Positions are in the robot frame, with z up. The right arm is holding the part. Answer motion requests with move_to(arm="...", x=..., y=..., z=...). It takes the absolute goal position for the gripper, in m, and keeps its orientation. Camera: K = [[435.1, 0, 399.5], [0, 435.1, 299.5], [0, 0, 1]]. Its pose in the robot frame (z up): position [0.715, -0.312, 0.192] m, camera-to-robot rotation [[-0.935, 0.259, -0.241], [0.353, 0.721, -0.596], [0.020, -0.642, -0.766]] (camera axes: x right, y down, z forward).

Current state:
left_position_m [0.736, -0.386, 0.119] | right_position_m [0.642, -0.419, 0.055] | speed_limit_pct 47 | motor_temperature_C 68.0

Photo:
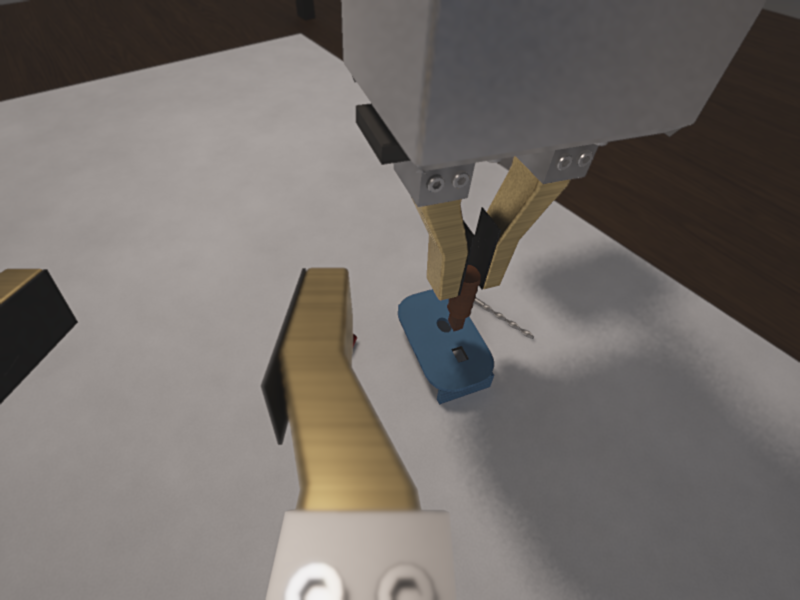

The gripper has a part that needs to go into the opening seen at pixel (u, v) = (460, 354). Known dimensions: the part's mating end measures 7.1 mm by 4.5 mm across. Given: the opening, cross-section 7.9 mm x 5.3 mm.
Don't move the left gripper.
move_to(arm="left", x=0.736, y=-0.386, z=0.119)
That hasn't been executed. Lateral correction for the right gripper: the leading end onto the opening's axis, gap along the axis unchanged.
move_to(arm="right", x=0.642, y=-0.410, z=0.055)
